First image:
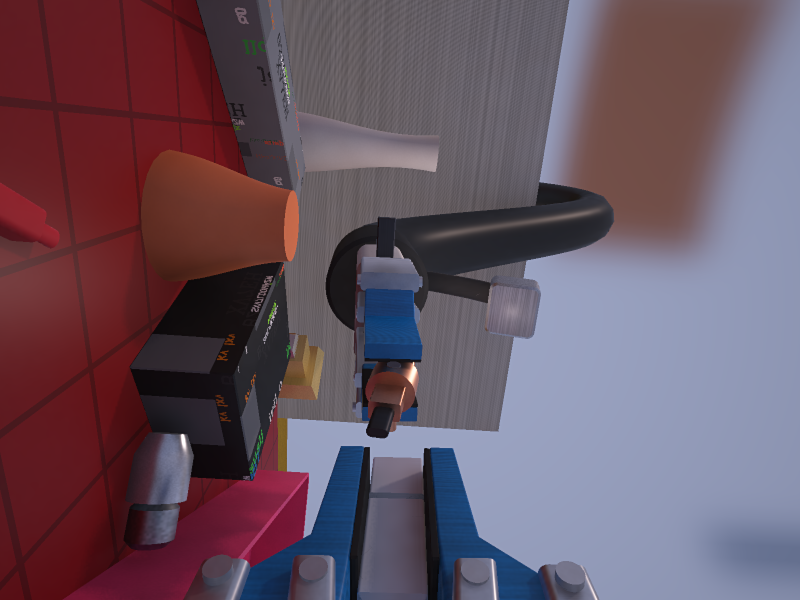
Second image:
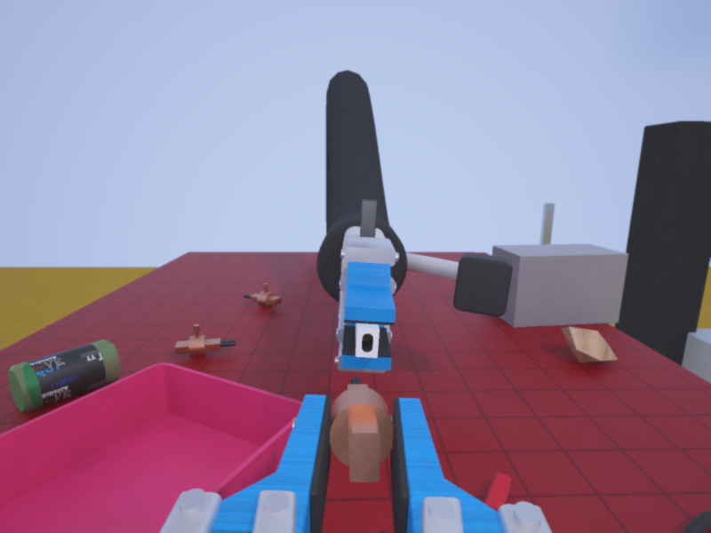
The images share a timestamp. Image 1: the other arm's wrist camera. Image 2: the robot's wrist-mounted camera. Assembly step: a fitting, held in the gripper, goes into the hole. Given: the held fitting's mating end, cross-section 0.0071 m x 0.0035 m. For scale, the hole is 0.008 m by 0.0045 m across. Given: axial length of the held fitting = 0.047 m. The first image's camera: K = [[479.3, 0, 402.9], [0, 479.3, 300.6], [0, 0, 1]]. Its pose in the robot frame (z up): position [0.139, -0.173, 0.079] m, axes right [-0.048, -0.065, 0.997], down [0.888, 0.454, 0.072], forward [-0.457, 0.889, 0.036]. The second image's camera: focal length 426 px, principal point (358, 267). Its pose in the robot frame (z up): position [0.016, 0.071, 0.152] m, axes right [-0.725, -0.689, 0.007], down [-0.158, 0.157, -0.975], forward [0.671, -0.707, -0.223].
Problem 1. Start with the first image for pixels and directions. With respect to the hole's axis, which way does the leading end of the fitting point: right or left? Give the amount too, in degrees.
7° left
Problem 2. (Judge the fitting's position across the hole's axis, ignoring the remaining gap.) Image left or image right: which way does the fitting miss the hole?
Image left
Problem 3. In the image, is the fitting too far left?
Yes
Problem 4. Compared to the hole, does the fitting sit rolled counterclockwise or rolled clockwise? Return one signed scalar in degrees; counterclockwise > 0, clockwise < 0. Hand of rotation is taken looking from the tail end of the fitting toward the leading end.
+2
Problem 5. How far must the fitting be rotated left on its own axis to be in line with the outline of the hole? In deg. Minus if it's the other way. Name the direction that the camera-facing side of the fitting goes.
+2
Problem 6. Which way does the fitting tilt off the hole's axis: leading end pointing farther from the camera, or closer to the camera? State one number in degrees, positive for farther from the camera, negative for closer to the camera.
+3
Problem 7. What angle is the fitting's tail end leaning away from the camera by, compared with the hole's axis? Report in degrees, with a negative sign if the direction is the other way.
-3
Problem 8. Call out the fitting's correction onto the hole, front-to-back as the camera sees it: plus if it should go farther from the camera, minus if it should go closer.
-5 mm
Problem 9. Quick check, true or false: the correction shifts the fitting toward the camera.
True
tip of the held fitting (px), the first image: (377, 433)
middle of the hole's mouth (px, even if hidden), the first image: (397, 472)
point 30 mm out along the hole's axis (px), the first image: (399, 411)
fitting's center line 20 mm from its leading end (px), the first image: (388, 399)
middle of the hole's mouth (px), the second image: (367, 342)
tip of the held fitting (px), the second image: (355, 386)
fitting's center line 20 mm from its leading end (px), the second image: (358, 410)
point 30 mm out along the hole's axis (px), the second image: (370, 376)
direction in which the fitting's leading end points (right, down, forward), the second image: [-0.05, -0.08, 1.00]
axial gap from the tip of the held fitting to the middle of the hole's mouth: 24 mm
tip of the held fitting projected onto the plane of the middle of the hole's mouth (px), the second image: (355, 358)
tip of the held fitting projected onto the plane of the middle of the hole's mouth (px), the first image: (370, 486)
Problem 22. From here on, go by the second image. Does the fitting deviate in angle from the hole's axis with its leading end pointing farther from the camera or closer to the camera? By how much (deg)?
7° farther
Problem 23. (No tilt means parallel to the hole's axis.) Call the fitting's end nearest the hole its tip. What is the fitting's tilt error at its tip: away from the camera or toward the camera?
The tip is off by 7° away from the camera.
